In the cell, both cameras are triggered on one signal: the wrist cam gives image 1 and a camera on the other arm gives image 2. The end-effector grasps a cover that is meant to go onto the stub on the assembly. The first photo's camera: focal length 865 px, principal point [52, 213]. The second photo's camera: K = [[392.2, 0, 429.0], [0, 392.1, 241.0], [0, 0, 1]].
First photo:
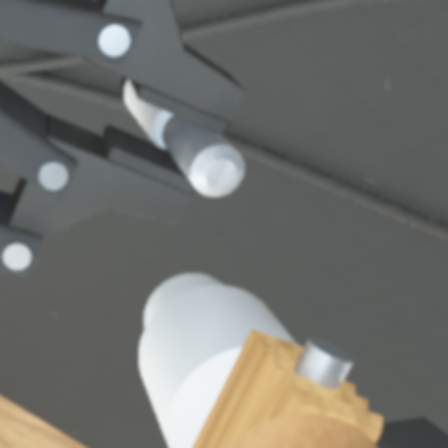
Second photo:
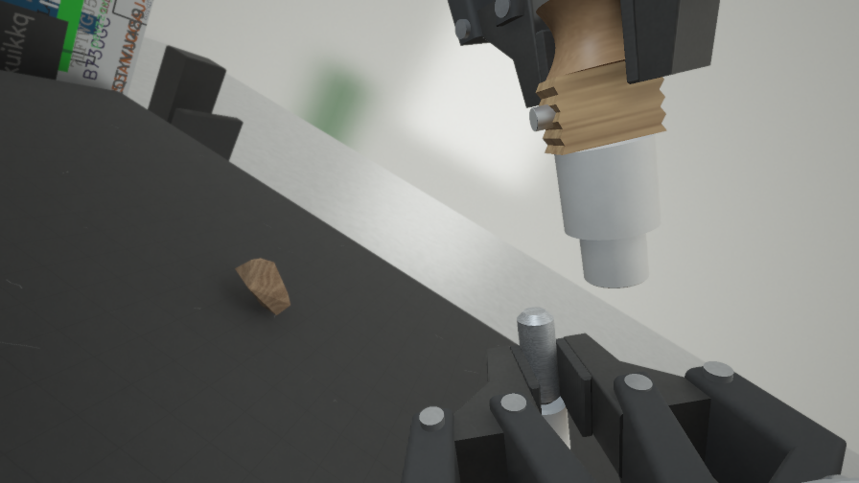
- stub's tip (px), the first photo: [220, 174]
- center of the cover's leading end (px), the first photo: [189, 315]
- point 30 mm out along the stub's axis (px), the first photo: [293, 260]
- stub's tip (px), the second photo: [534, 311]
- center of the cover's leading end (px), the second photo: [615, 276]
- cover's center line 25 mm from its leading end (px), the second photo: [605, 175]
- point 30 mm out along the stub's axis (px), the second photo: [521, 182]
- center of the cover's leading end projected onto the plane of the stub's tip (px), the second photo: [616, 290]
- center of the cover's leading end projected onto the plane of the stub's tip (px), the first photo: [183, 304]

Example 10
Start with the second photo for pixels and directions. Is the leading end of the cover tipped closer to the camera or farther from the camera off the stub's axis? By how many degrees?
5° farther

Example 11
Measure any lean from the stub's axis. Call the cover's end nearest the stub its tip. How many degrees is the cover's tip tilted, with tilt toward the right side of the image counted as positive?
3°

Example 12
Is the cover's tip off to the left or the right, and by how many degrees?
The right, 3°

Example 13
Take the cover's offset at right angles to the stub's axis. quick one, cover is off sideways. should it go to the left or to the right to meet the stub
to the left

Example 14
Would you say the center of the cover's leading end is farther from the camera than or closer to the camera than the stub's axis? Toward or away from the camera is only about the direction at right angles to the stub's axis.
farther

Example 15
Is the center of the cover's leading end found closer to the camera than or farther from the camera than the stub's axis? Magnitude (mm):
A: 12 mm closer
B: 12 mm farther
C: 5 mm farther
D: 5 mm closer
B

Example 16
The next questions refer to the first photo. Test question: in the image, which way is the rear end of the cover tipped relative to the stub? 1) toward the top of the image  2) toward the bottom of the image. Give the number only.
1
